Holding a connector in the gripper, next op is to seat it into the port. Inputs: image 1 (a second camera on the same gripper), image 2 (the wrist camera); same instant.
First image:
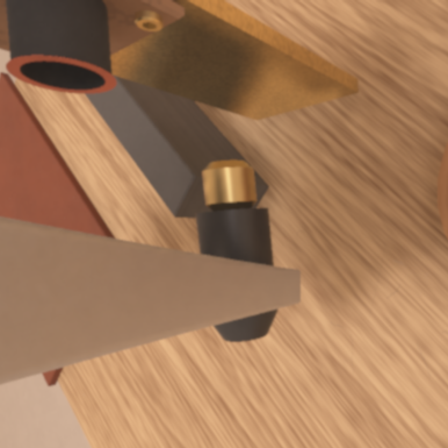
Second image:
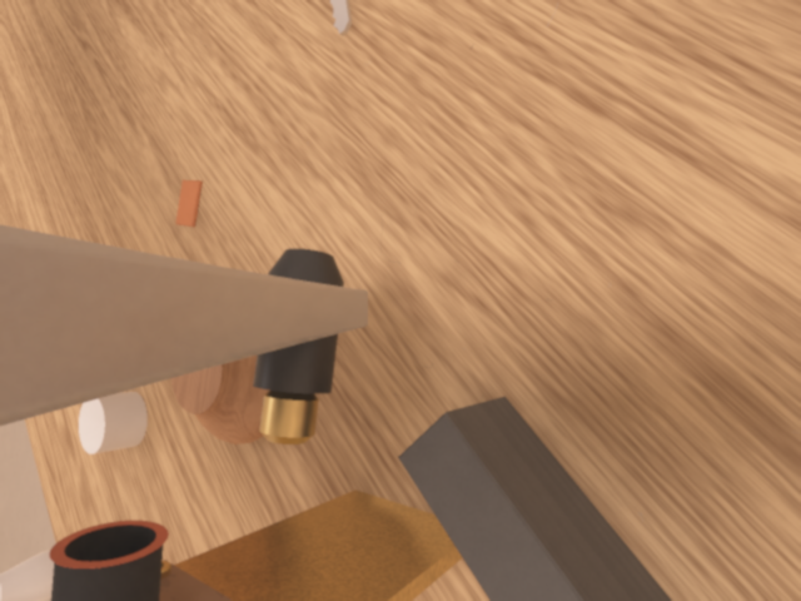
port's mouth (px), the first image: [64, 76]
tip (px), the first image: [227, 162]
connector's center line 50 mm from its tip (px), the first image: [244, 327]
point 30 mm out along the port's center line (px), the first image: [74, 220]
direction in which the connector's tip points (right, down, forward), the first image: [-0.08, -0.99, -0.14]
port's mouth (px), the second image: [112, 541]
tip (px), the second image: [286, 440]
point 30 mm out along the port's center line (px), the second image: [124, 387]
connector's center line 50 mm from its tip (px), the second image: [308, 262]
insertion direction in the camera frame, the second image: [-0.05, 1.00, -0.06]
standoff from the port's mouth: 11.8 mm
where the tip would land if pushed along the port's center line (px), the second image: [283, 484]
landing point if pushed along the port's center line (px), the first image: [225, 122]

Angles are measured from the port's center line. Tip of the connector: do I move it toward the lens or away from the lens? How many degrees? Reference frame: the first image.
Away from the lens, 3°

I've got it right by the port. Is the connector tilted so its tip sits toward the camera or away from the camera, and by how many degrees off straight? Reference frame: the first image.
Tip toward the camera, 3°

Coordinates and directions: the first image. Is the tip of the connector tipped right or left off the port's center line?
left

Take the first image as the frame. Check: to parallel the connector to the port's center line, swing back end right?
no

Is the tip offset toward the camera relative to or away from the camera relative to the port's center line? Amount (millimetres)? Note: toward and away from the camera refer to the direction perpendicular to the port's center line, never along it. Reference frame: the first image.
away, 25.3 mm

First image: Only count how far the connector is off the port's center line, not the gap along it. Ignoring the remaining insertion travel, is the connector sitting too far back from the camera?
Yes.
